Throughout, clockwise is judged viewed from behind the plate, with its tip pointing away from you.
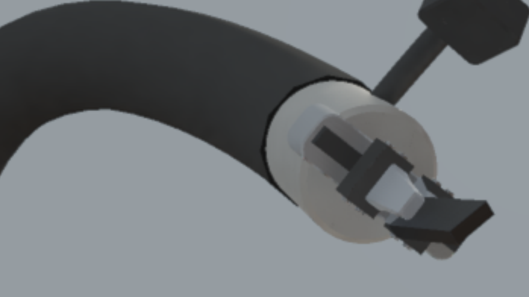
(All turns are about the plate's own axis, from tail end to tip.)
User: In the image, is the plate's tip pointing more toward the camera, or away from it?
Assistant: toward
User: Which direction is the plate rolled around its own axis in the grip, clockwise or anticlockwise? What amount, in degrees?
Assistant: 20° anticlockwise
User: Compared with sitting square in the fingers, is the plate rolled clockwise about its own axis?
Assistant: no
